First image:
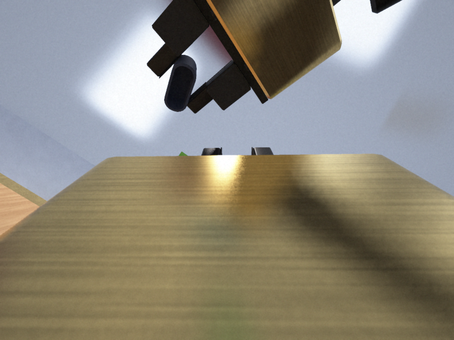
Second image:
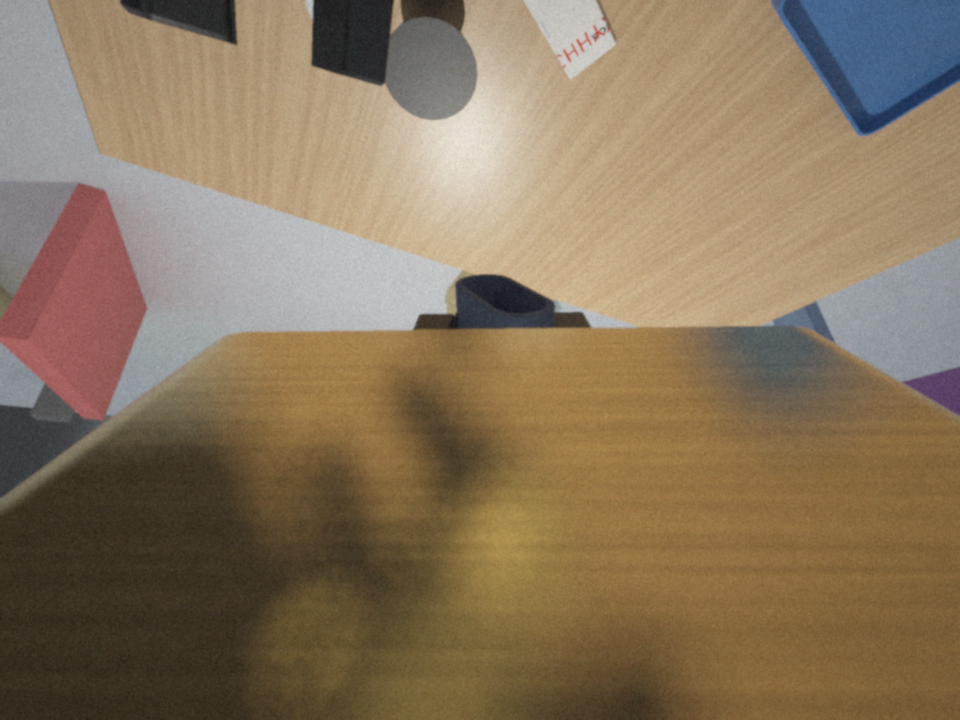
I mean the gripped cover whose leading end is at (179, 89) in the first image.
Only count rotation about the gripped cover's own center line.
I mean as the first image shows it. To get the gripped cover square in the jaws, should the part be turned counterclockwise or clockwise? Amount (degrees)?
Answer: Clockwise, 27°
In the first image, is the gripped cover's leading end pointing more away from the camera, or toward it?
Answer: Toward
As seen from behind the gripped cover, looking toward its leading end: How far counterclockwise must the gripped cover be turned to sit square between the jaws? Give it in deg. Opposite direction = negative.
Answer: 27
